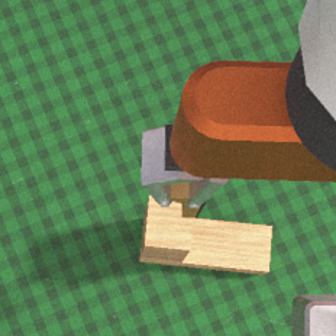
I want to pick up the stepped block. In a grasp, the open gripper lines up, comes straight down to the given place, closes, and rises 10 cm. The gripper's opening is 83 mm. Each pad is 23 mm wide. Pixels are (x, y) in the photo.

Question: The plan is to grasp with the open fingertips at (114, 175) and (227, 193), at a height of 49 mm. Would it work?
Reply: No.
